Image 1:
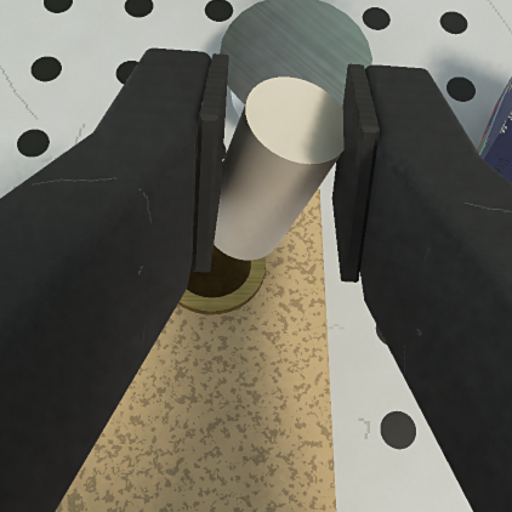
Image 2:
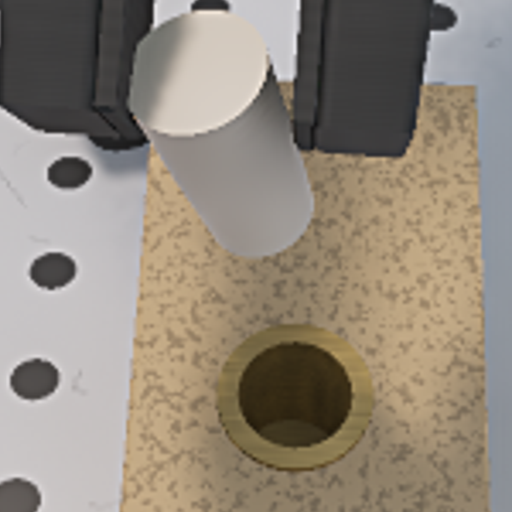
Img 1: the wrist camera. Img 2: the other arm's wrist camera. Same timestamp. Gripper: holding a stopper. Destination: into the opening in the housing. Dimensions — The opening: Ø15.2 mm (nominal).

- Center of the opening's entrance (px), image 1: (212, 262)
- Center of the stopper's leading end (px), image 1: (242, 225)
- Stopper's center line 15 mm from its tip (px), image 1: (270, 172)
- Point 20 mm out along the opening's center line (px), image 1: (213, 204)
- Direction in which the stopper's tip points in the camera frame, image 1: [-0.31, 0.61, 0.73]
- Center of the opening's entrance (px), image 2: (295, 394)
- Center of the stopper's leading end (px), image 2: (260, 209)
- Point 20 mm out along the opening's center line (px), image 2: (298, 328)
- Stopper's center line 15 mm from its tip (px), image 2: (227, 140)
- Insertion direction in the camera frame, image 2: [-0.01, 0.44, 0.90]
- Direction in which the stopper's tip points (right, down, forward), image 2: [0.23, 0.44, 0.87]
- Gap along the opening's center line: 29.8 mm
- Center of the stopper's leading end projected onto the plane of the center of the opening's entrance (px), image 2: (260, 320)
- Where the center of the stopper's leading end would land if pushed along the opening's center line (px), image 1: (236, 312)

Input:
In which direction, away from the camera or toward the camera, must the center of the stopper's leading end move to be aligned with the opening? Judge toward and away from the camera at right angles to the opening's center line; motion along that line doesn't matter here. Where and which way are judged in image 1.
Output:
Away

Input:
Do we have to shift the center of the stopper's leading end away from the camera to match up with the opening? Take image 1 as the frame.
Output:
Yes

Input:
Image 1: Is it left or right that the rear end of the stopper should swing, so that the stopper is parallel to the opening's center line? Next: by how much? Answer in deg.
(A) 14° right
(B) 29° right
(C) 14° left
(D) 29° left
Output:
C

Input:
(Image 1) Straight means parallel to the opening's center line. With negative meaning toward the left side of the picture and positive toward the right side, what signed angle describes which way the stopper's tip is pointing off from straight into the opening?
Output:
-14°

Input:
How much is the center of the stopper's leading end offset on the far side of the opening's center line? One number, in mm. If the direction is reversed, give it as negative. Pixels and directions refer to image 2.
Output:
10.6

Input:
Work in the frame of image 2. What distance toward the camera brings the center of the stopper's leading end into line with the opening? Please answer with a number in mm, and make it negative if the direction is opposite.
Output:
10.6
